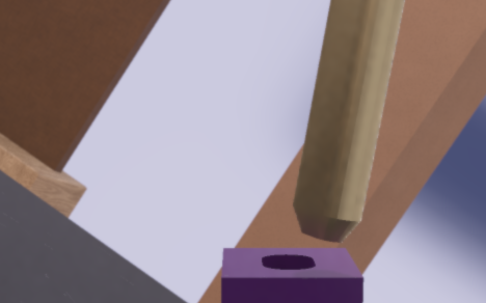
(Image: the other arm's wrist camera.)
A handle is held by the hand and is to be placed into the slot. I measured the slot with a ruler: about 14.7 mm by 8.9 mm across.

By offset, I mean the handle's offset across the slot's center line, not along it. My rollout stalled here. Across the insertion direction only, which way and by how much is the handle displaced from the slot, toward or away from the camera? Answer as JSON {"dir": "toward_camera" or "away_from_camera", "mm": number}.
{"dir": "toward_camera", "mm": 7}
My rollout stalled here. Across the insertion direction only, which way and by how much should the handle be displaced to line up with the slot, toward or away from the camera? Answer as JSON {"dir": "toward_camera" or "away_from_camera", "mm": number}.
{"dir": "away_from_camera", "mm": 7}
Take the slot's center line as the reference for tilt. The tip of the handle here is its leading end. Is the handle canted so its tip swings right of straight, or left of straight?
Left
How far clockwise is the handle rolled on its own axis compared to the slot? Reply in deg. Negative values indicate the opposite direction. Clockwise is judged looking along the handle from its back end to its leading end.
-30.6
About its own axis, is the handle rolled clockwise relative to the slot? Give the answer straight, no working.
No
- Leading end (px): (321, 237)
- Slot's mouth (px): (288, 261)
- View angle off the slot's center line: 79.8 degrees
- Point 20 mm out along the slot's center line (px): (289, 142)
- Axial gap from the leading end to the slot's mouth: 5 mm
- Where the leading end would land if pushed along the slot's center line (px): (321, 270)
